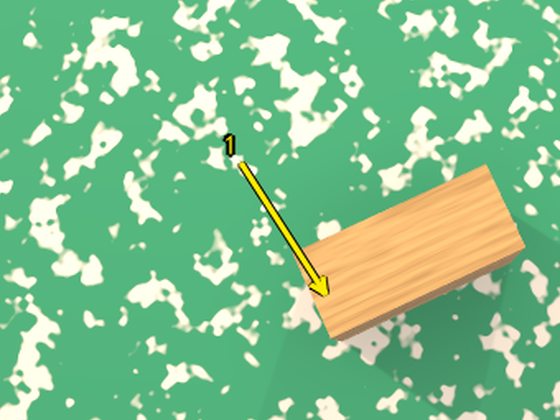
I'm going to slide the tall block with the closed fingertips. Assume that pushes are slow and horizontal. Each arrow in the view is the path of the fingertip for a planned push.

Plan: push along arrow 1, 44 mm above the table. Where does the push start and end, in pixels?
From [241, 164] to [324, 292]

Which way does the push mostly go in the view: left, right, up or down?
down

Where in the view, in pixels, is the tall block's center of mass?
[409, 258]

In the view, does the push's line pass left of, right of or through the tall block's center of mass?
Left of it

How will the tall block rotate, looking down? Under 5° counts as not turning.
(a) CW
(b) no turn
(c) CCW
c
